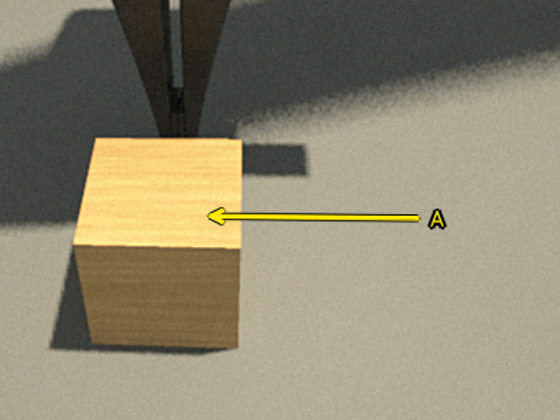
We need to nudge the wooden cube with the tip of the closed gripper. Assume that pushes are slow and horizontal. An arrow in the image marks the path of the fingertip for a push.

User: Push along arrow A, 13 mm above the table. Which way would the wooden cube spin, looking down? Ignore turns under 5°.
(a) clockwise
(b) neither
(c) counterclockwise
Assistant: c

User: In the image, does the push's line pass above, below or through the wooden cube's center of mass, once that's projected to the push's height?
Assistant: Above it

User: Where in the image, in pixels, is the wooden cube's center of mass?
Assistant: [166, 242]

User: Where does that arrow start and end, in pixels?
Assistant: From [417, 218] to [211, 216]
